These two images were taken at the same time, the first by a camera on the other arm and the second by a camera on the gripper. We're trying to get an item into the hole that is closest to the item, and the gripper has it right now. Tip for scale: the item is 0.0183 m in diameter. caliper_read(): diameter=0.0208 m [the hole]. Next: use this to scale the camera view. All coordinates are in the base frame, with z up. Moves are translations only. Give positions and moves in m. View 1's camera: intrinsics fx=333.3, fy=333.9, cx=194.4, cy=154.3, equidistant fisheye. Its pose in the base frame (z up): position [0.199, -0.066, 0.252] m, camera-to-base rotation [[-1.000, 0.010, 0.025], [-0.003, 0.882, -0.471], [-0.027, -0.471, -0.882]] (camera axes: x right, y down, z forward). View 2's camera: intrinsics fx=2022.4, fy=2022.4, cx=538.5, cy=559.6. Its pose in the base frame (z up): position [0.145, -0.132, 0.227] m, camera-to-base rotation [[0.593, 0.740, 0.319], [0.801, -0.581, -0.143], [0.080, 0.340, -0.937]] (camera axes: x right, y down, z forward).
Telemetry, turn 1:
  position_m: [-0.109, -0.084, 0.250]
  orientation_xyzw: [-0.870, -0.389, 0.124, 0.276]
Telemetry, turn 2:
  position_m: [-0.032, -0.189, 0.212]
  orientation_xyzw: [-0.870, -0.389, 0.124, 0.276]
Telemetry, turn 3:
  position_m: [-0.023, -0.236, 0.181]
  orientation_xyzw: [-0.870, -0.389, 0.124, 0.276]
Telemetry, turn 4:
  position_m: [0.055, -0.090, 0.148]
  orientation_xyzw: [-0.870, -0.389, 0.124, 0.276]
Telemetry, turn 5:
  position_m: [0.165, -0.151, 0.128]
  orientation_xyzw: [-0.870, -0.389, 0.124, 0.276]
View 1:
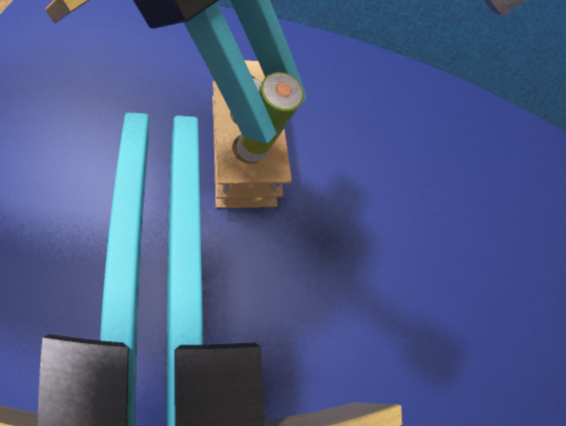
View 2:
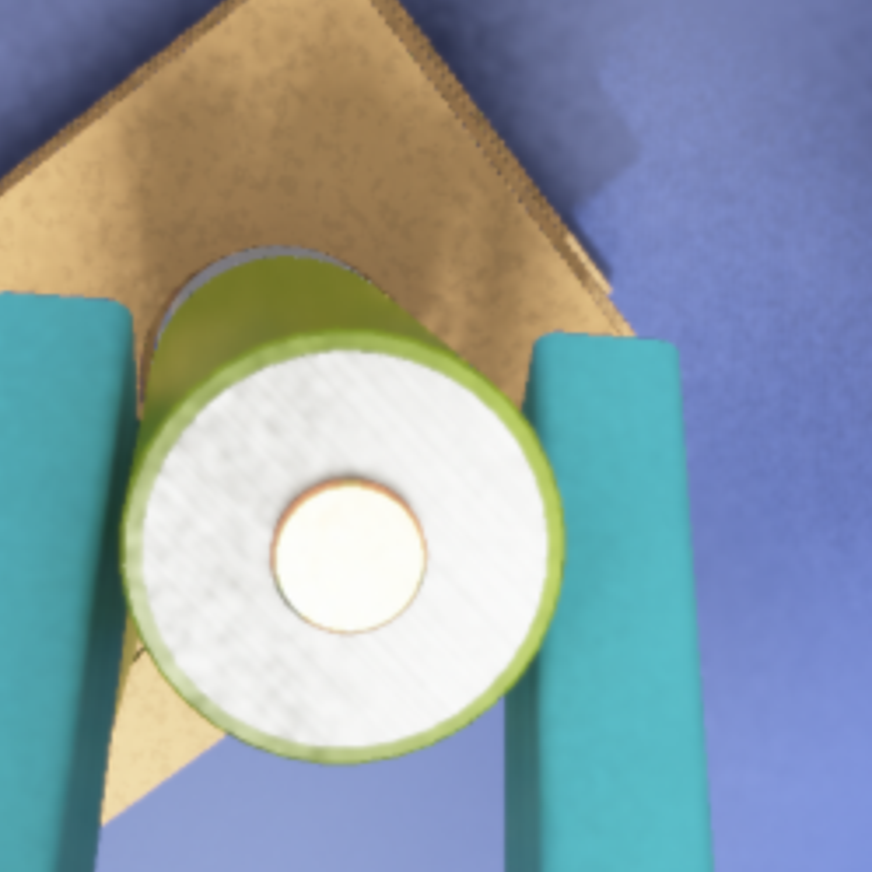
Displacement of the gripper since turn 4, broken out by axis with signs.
[0.110, -0.061, -0.020]
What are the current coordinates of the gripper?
[0.165, -0.151, 0.128]
